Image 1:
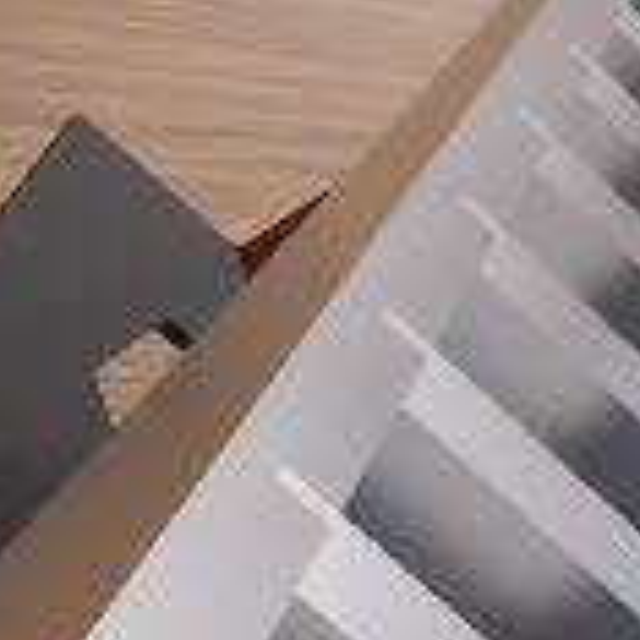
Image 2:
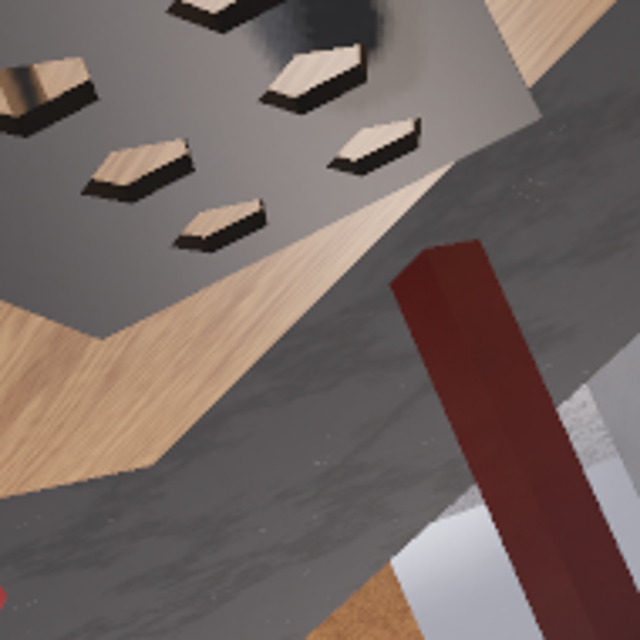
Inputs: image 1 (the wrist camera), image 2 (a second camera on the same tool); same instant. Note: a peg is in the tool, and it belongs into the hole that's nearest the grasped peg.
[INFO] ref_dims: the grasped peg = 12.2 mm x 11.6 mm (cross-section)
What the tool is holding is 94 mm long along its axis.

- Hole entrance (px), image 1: [174, 404]
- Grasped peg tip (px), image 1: [311, 284]
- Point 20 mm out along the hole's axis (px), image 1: [324, 308]
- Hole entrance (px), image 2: [378, 148]
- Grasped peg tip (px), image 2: [438, 266]
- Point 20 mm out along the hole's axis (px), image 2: [446, 297]
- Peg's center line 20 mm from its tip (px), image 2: [502, 411]
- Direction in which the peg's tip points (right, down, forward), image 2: [-0.40, -0.90, 0.19]
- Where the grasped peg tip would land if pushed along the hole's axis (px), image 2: [390, 161]
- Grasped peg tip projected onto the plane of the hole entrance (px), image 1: [205, 353]

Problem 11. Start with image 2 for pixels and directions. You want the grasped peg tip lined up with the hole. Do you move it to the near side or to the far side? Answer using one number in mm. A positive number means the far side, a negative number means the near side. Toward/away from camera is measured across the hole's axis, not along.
-5.0

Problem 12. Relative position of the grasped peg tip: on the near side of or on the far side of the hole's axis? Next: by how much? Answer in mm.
5.0 mm to the far side

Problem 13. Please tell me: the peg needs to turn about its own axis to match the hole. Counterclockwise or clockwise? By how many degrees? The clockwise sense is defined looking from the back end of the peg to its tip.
1° counterclockwise

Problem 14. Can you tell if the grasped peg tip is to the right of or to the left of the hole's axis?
Right

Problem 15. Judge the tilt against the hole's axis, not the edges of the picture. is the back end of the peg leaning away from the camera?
no

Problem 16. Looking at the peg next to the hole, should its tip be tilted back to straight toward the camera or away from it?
Its tip should be tilted back toward the camera.

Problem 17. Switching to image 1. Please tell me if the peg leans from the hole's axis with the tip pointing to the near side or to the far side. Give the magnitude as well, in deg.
5° to the far side

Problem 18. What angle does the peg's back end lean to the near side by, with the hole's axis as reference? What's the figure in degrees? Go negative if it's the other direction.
5

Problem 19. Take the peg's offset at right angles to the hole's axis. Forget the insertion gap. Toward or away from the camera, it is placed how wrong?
Too far away from the camera

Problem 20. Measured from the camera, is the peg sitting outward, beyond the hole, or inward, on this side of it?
Outward
